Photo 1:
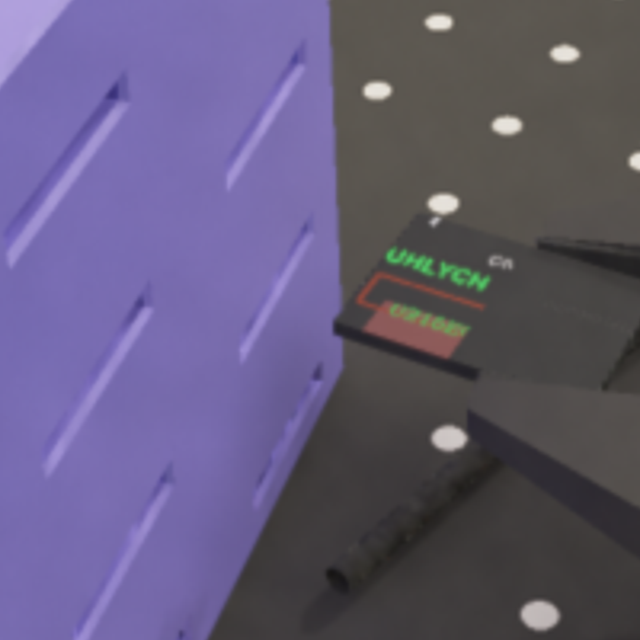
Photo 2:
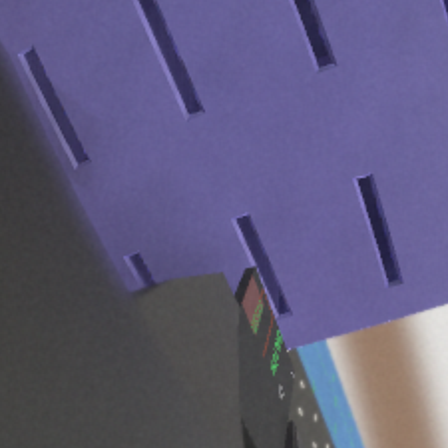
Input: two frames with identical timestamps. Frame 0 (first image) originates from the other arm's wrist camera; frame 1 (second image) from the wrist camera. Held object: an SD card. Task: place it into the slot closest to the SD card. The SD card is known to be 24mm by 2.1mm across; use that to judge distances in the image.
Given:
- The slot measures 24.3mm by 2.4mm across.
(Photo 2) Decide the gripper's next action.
Swing the SD card's rear end 5 deg to the right and 6 deg further from the camera, pivoting on its leading end. Shift the SD card 2.2 mm to the left and 5.3 mm nearer to the camera. Then slide it straight in.
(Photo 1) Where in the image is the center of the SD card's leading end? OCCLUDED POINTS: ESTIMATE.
[376, 270]
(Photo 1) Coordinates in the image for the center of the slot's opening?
[278, 283]
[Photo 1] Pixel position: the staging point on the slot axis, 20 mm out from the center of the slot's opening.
[439, 313]
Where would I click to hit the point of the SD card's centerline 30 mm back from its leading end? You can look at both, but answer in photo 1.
[610, 345]
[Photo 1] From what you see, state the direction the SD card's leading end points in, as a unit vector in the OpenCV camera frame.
[-0.90, -0.30, 0.33]
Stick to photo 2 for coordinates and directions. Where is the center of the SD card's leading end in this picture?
[271, 322]
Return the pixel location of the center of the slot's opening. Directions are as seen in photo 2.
[263, 269]
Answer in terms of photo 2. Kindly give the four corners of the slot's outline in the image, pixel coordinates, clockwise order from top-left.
[235, 220], [246, 216], [289, 314], [278, 317]
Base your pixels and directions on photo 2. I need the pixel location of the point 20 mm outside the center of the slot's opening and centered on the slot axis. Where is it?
[258, 330]
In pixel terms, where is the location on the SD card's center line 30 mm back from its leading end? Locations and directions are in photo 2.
[246, 426]
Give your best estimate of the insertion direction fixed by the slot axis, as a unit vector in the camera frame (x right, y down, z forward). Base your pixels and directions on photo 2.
[0.03, -0.54, 0.84]
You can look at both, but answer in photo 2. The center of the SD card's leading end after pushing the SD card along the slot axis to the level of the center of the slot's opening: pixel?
[272, 292]
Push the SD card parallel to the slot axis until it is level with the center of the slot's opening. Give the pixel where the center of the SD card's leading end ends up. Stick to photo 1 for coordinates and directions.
[294, 256]
